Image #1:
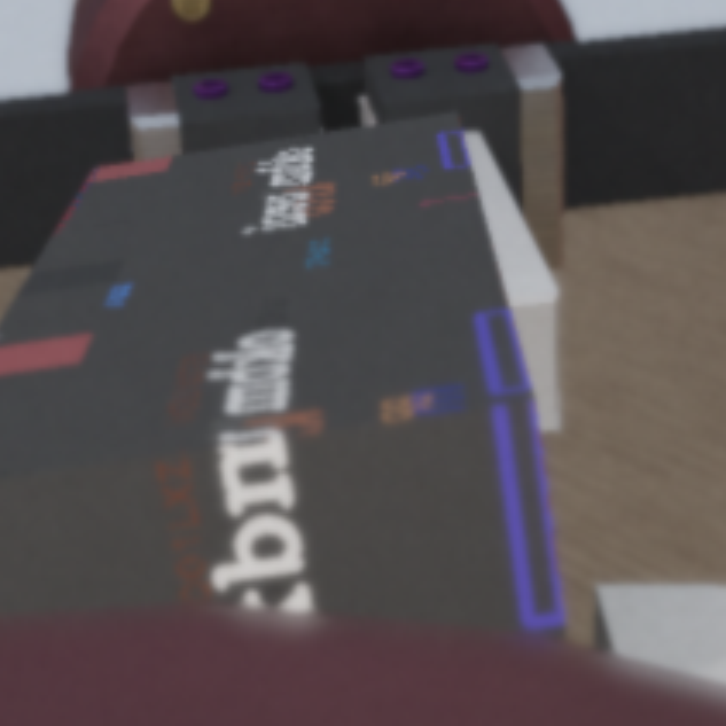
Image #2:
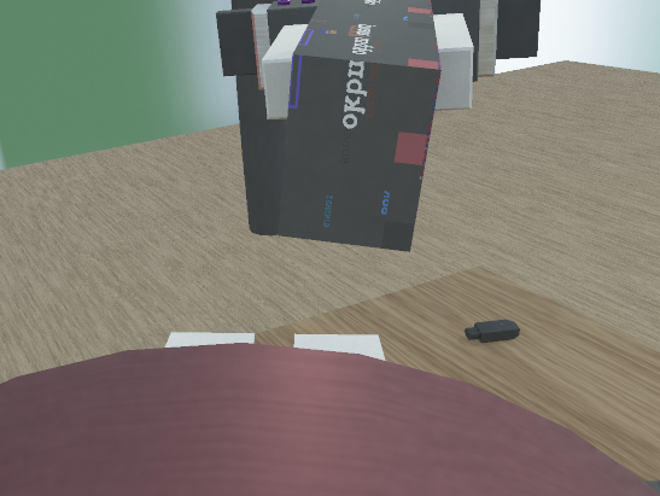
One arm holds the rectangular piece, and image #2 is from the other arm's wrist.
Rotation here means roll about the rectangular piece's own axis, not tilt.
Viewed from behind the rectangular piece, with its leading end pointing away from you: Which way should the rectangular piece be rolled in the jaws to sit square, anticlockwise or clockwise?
Clockwise
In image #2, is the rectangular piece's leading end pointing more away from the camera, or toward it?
Toward
